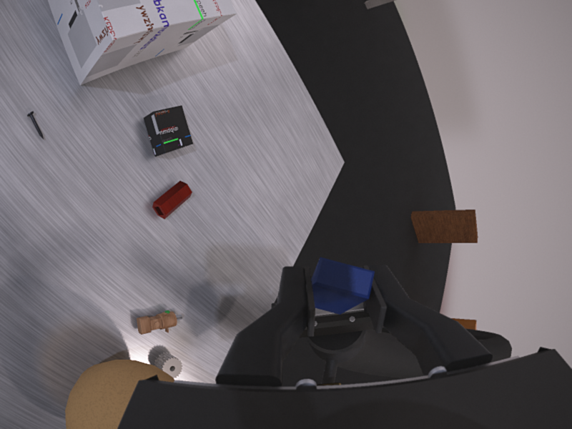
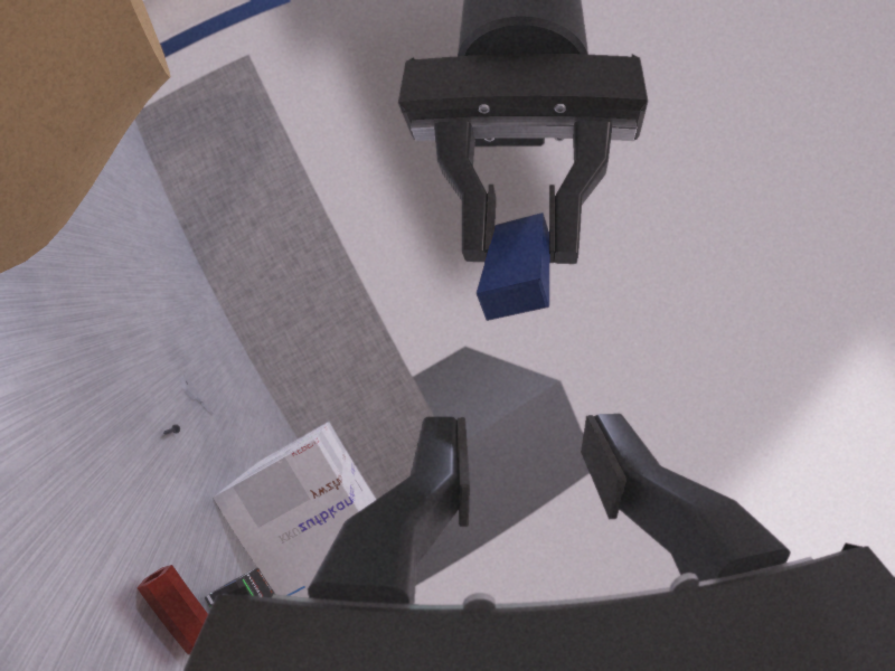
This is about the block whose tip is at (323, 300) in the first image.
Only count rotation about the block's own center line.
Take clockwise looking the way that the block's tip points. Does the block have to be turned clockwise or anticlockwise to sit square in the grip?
anticlockwise
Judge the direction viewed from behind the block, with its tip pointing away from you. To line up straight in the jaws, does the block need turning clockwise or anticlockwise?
anticlockwise
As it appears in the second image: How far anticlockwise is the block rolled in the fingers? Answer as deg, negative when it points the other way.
16
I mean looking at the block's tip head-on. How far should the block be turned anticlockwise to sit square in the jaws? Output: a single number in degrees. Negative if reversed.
-16
